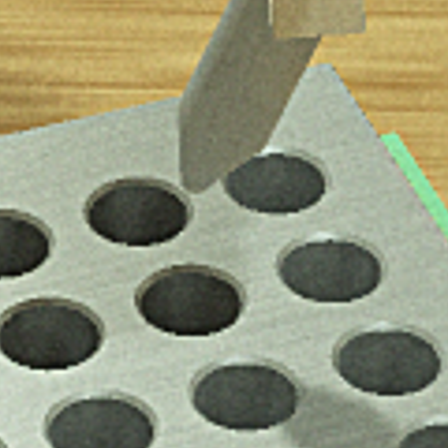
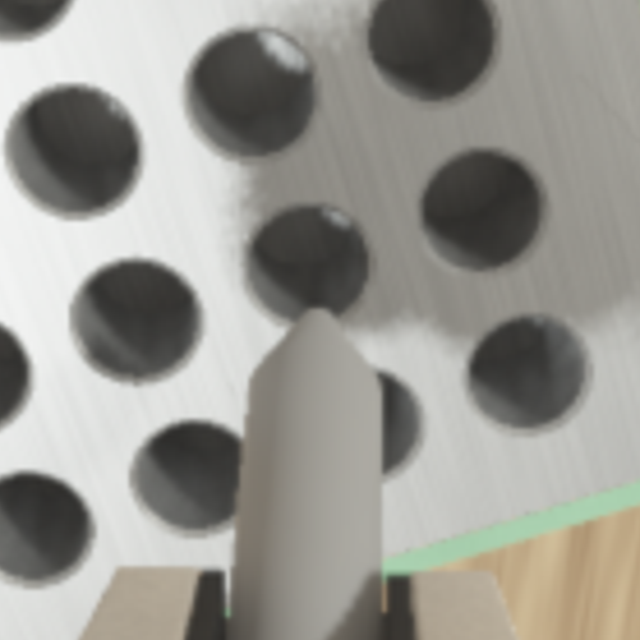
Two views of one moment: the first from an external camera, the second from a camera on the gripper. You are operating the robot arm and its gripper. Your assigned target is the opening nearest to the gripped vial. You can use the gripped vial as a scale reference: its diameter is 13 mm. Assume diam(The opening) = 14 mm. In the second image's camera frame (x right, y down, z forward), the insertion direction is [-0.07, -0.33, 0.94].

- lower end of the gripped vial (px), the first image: x=191, y=185
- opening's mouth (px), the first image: x=191, y=299
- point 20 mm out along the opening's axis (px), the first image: x=193, y=185
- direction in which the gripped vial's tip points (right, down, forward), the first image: [-0.32, 0.66, 0.68]
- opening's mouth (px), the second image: x=308, y=268
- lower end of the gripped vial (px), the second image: x=317, y=320
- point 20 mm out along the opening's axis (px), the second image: x=317, y=321
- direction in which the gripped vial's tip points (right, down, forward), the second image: [0.01, -0.63, 0.78]
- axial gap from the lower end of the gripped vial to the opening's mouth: 20.0 mm
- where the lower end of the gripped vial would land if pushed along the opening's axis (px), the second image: x=308, y=266
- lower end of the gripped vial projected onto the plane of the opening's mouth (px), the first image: x=189, y=300
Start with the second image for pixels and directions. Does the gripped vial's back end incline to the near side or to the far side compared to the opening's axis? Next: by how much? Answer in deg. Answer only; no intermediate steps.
far side, 19 degrees
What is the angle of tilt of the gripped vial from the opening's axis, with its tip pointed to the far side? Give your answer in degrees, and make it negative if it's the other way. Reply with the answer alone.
-19
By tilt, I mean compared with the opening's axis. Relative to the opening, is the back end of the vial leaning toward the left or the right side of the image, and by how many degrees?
Toward the left side, 7 degrees
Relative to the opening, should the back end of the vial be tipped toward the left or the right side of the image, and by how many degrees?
Toward the right side, 7 degrees
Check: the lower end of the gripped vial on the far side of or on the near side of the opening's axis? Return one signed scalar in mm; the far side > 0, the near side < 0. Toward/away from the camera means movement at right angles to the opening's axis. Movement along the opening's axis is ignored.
-0.2
